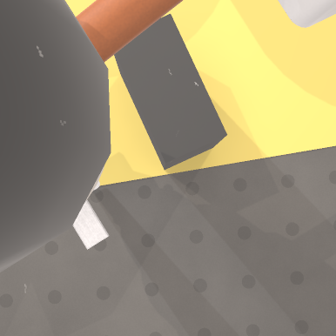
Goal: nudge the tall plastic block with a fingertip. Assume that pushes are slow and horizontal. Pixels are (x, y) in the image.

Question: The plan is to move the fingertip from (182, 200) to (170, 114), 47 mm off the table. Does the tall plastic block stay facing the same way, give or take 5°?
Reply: Yes
